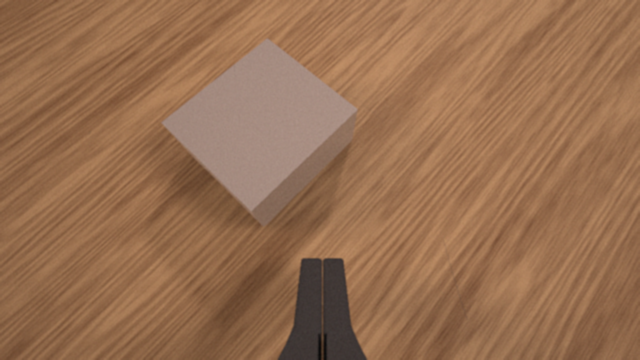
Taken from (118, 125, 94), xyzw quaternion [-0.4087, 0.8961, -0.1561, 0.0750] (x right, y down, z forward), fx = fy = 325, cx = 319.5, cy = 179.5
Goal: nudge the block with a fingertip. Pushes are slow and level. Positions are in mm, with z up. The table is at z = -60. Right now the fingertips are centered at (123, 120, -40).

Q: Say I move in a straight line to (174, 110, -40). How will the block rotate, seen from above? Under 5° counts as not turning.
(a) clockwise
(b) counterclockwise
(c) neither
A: a
